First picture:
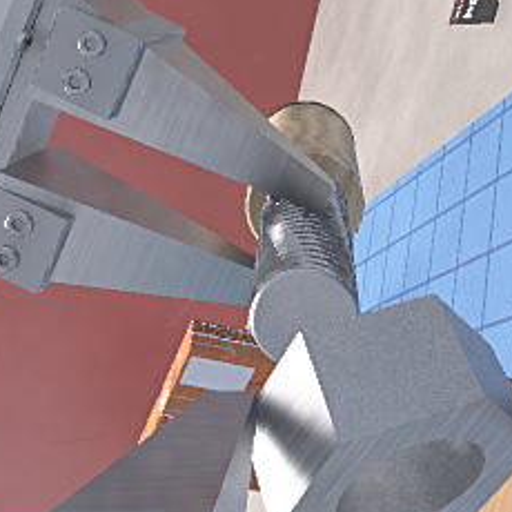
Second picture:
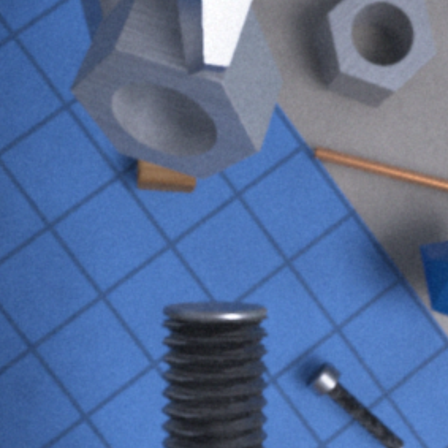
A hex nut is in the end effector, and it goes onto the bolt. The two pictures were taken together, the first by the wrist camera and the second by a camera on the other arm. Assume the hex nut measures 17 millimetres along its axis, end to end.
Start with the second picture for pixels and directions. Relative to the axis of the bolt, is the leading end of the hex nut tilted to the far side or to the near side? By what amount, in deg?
near side, 27 deg
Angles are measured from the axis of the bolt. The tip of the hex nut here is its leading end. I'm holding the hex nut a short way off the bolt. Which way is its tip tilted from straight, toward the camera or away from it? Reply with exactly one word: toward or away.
toward
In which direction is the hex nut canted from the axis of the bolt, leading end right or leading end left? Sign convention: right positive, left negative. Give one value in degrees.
-18
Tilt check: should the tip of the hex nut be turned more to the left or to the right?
right
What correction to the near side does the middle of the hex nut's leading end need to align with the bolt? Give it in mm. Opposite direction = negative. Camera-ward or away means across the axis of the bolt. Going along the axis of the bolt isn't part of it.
6
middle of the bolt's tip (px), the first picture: (305, 320)
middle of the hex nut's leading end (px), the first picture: (369, 379)
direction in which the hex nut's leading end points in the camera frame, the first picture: [-0.33, -0.66, 0.68]
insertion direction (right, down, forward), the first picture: [-0.07, -0.26, 0.96]
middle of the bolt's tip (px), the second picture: (214, 306)
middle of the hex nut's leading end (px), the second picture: (164, 121)
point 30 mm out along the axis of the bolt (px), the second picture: (215, 138)
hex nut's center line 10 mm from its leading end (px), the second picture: (180, 79)
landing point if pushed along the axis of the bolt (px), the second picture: (165, 303)
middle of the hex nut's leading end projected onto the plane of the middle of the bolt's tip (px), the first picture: (357, 286)
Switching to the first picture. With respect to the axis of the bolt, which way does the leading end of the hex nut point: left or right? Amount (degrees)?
left, 15 deg
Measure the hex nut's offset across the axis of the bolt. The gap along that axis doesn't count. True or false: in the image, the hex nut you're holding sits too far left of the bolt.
False
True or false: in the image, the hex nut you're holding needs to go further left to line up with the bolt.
True
